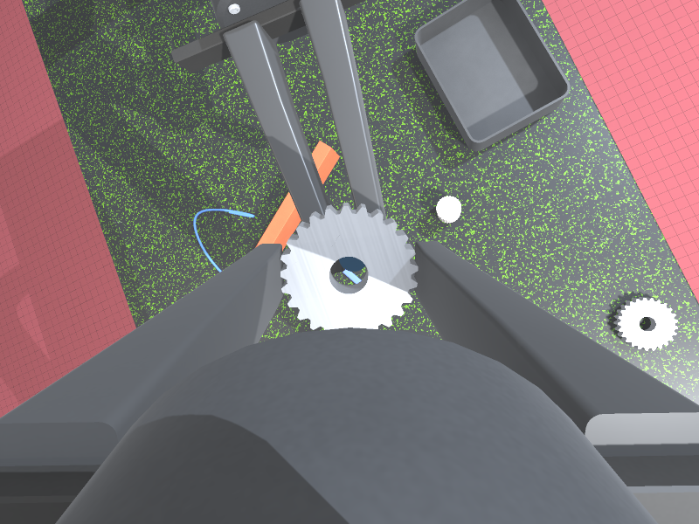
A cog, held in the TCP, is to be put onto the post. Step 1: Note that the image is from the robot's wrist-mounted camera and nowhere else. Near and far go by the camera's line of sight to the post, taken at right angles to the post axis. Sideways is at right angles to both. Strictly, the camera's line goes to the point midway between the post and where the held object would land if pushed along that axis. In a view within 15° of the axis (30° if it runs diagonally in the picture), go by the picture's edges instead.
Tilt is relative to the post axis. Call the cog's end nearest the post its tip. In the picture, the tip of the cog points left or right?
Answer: left
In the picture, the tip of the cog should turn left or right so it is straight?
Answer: right
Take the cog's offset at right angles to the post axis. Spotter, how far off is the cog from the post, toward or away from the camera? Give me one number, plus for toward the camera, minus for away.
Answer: -1.1 mm
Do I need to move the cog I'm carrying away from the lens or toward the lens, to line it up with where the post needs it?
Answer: I need to move it toward the lens.
